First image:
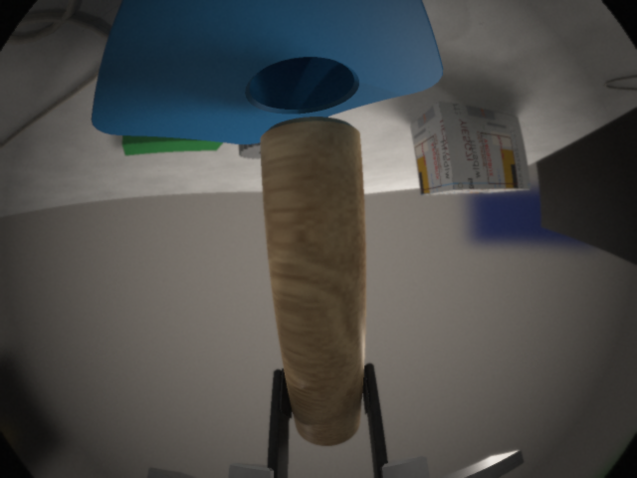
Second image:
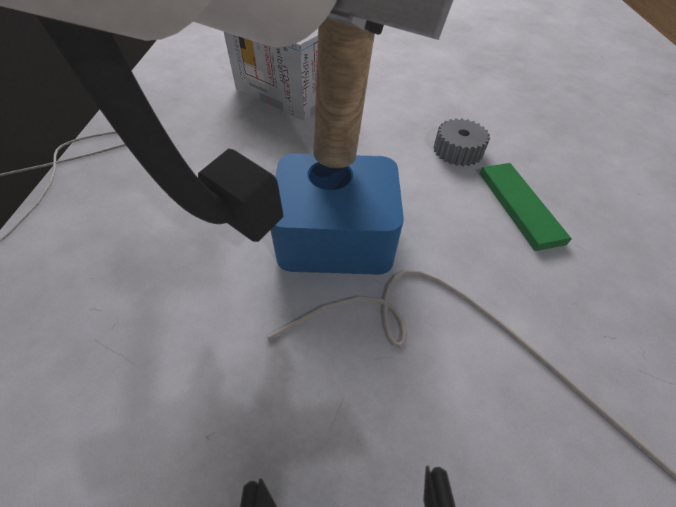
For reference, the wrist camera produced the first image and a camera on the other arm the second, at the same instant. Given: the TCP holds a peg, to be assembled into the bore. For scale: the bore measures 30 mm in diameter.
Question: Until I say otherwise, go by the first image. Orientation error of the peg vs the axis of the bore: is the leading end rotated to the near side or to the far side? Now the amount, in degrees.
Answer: near side, 3°
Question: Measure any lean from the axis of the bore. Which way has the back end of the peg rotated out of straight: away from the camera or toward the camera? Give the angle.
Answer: Away from the camera, 3°
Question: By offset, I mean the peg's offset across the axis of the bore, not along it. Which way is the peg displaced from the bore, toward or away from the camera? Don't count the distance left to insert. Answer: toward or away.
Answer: away
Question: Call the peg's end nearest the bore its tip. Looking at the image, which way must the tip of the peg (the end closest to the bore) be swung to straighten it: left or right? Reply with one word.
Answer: left
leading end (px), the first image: (309,131)
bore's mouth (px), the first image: (302,90)
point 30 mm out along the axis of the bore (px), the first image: (313,191)
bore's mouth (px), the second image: (330,174)
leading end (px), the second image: (334,156)
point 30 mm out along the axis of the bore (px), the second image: (330,137)
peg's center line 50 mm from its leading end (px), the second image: (341,85)
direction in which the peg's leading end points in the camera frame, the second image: [-0.08, 0.61, 0.79]
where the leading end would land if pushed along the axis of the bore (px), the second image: (334,169)
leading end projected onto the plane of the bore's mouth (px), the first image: (306,99)
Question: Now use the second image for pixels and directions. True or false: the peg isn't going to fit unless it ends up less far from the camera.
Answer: True
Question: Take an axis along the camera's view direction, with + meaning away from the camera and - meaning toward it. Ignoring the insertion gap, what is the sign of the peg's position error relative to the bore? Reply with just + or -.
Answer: +
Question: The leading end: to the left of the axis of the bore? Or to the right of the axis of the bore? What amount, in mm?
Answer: right, 3 mm
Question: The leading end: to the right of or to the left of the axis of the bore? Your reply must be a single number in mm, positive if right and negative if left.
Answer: 3
